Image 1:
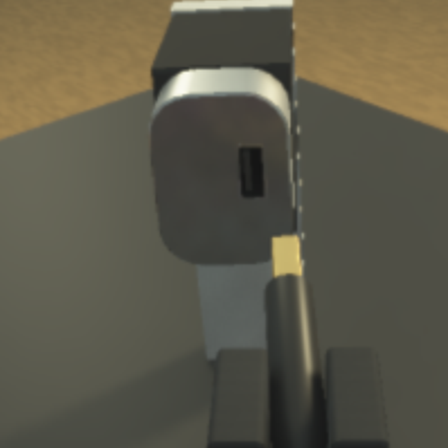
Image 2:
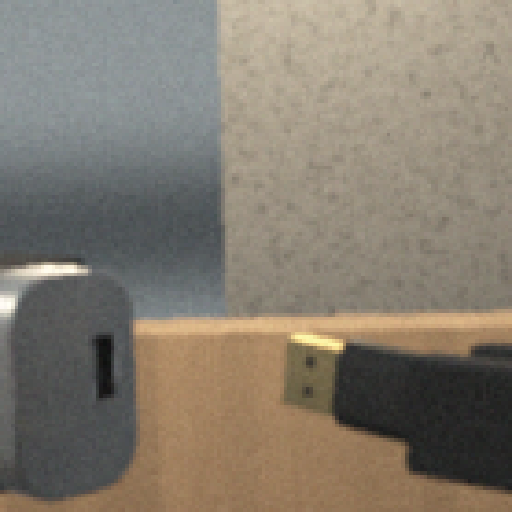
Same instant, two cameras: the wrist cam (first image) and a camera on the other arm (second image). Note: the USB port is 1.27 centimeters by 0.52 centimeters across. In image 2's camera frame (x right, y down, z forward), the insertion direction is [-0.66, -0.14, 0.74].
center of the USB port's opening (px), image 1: (251, 172)
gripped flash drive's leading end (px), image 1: (285, 262)
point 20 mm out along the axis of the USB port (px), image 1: (247, 217)
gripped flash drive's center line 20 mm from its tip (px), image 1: (291, 339)
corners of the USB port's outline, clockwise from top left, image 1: (237, 147), (261, 146), (265, 197), (241, 198)
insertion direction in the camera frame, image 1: [0.00, -0.40, 0.92]
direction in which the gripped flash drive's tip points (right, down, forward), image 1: [-0.05, -0.49, 0.87]
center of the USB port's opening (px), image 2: (104, 367)
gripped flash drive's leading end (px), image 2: (291, 368)
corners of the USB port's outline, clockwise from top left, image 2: (92, 336), (112, 333), (115, 397), (95, 401)
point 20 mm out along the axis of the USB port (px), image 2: (175, 378)
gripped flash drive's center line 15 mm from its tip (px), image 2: (360, 385)
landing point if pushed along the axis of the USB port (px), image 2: (133, 347)
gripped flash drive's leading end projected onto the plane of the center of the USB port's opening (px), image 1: (285, 159)
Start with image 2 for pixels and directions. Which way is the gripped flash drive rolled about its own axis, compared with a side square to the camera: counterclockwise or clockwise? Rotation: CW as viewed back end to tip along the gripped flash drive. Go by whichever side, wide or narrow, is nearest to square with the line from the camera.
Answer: counterclockwise
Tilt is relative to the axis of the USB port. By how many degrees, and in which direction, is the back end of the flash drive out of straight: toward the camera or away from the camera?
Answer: 4.0°, away from the camera
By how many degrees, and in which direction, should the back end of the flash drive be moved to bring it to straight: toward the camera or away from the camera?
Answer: 4.0°, toward the camera
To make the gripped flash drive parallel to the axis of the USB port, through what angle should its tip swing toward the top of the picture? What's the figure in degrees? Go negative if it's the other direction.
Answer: -4.9
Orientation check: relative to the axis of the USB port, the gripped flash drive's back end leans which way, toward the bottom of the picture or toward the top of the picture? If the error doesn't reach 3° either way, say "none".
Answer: down
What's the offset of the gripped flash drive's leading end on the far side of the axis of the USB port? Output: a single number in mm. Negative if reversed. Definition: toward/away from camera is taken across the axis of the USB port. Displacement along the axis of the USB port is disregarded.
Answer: 6.7
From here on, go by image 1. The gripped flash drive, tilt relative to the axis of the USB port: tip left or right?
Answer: left
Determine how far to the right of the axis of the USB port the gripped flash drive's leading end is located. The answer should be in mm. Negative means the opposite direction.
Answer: 7.4
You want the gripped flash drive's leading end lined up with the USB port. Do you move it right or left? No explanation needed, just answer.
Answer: left
